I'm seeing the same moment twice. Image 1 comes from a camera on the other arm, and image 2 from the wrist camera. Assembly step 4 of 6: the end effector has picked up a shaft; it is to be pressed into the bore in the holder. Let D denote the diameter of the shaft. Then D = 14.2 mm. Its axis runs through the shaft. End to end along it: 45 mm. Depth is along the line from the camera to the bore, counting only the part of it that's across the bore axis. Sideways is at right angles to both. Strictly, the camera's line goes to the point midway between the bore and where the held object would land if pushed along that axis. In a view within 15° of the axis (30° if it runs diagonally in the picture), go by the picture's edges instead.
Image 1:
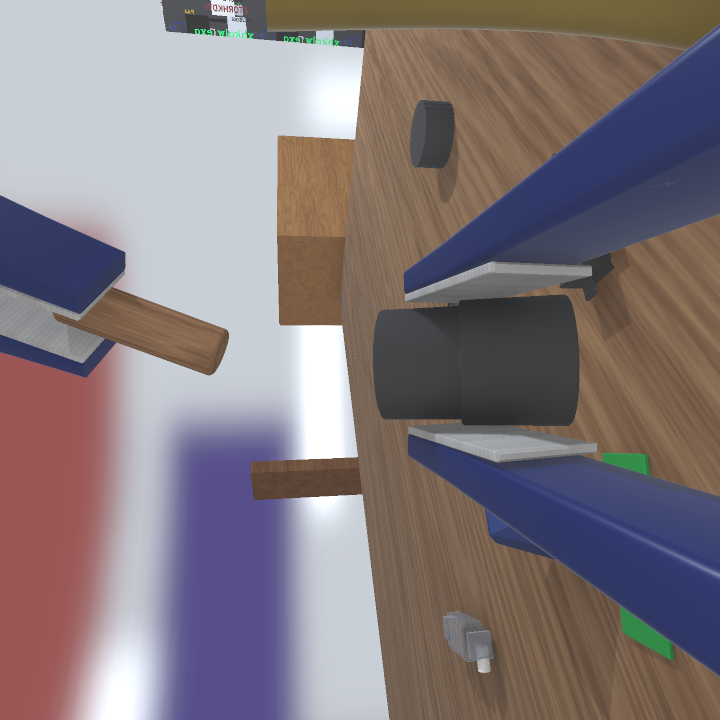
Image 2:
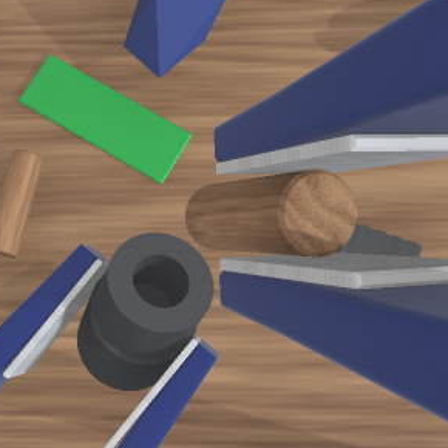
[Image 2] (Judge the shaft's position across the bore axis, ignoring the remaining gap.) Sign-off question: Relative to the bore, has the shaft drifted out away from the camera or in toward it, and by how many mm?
In toward the camera, 5.6 mm
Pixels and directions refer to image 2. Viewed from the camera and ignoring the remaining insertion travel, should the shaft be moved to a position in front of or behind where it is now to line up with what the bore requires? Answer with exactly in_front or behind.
behind
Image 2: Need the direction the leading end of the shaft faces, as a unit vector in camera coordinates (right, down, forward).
[-0.28, 0.03, 0.96]
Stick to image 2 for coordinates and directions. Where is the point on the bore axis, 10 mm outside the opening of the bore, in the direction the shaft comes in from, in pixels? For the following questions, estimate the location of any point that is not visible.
(170, 264)
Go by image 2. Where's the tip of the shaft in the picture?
(214, 216)
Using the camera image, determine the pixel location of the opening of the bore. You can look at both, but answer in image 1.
(384, 364)
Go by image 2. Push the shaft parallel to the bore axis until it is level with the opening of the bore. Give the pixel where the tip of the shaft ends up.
(162, 302)
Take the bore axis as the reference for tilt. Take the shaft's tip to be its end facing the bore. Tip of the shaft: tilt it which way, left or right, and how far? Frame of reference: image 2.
17.9° to the right
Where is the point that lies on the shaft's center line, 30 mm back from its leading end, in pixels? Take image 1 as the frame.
(118, 316)
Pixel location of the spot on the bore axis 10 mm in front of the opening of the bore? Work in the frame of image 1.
(349, 365)
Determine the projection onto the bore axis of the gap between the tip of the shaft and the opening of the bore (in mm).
47.0 mm
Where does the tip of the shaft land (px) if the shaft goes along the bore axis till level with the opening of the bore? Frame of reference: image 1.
(380, 348)
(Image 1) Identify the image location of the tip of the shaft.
(220, 353)
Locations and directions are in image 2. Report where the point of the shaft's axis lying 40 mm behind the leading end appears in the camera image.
(305, 213)
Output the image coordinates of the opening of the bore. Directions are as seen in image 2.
(161, 280)
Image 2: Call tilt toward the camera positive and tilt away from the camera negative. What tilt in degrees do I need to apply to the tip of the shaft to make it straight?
+23.0°
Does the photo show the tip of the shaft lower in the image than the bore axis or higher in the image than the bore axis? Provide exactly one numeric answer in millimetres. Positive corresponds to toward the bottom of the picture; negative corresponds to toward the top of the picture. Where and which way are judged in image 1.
-4.4
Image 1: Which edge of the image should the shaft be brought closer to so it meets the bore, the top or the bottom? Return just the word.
bottom
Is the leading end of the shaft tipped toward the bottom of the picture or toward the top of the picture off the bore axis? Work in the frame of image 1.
Down
